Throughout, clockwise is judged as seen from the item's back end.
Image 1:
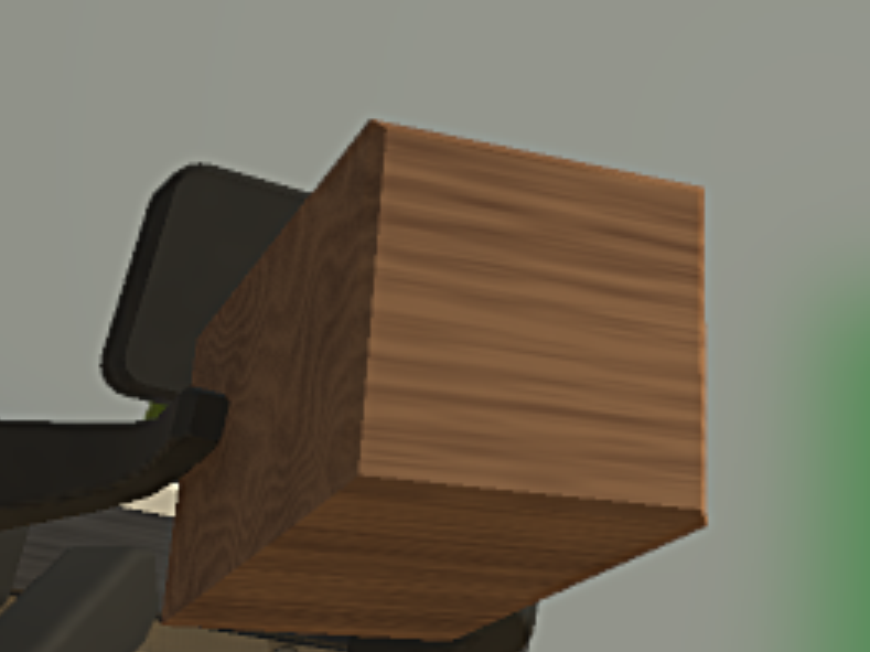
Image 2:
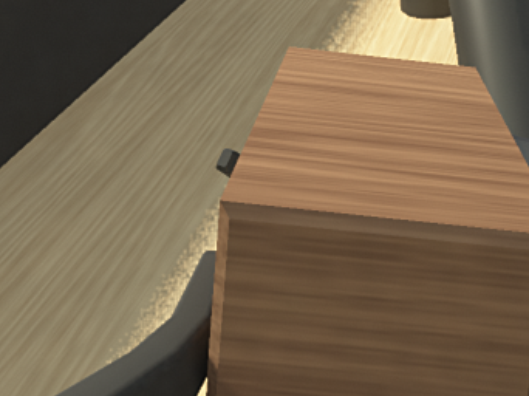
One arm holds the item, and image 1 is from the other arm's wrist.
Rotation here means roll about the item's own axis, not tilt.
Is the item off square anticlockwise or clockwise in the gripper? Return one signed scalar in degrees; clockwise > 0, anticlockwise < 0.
7
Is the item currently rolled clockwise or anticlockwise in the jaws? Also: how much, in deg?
7 deg clockwise
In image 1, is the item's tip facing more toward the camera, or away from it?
toward
